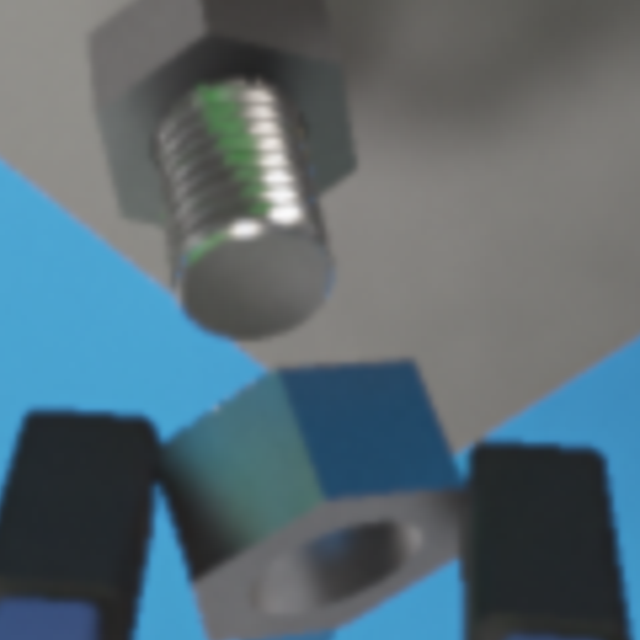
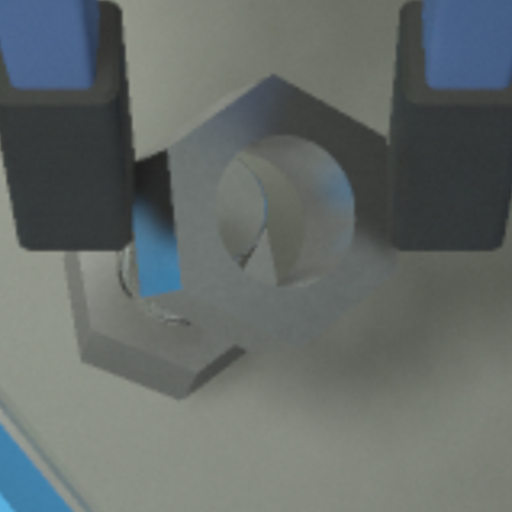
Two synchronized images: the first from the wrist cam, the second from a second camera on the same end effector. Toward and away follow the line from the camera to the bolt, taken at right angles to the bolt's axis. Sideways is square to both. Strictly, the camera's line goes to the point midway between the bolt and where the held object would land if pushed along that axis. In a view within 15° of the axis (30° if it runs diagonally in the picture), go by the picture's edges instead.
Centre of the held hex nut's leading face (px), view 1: [287, 435]
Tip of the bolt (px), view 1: [255, 286]
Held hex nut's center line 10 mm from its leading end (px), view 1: [334, 565]
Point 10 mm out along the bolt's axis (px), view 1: [273, 389]
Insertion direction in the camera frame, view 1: [-0.15, -0.56, 0.82]
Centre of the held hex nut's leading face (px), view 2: [239, 224]
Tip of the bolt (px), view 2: [206, 203]
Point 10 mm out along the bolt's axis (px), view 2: [225, 158]
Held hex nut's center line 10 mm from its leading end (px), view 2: [285, 211]
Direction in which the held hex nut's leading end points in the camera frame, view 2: [-0.38, -0.01, 0.92]
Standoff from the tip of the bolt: 9 mm
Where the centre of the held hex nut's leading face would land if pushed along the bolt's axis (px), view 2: [220, 262]
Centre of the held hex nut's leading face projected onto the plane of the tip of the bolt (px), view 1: [270, 341]

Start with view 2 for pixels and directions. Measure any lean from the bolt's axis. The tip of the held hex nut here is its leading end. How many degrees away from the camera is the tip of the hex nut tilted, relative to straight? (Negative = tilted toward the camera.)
9°

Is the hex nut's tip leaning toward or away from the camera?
It's leaning away from the camera.

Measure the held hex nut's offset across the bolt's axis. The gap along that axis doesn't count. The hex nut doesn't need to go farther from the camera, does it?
Yes, it does.

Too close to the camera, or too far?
Too close.

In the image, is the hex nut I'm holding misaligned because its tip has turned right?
No

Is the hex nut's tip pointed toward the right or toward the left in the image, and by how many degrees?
Toward the left, 16°

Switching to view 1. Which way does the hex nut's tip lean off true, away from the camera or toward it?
Toward

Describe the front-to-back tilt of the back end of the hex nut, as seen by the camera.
Leaning away from the camera
